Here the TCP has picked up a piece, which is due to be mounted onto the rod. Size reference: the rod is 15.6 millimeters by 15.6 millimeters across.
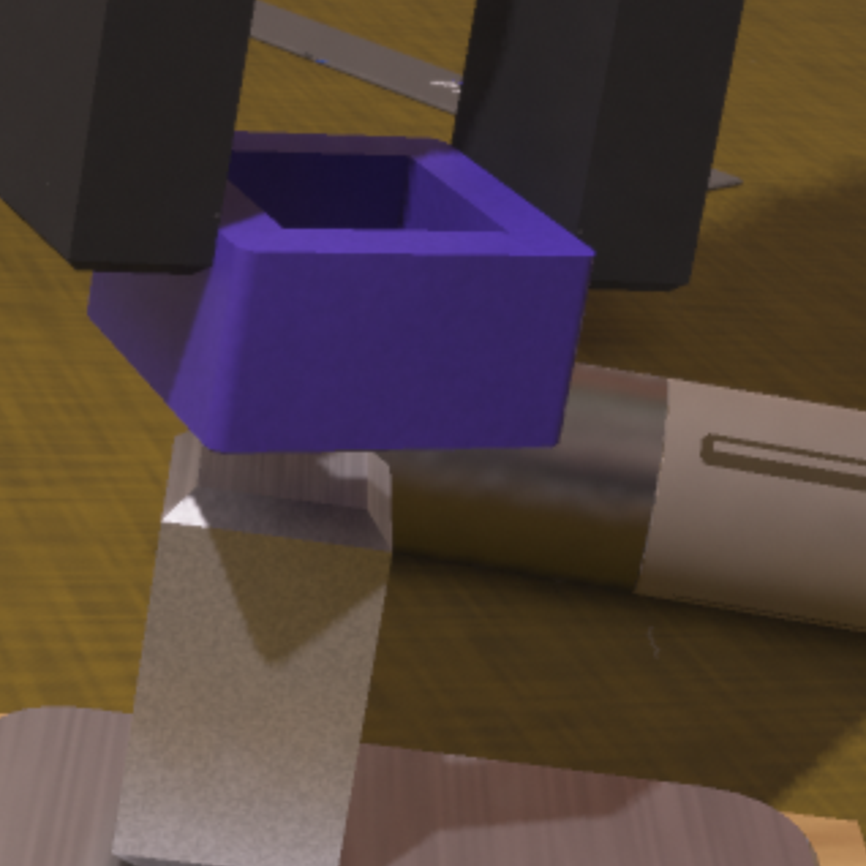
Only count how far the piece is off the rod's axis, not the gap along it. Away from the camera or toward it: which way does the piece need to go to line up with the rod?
away
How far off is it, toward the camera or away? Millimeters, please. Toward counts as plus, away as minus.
+1.1 mm
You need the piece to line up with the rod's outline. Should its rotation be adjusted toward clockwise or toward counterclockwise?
It should be adjusted toward clockwise.
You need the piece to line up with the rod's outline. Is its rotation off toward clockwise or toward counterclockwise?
It's off toward counterclockwise.
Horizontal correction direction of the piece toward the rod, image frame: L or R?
L
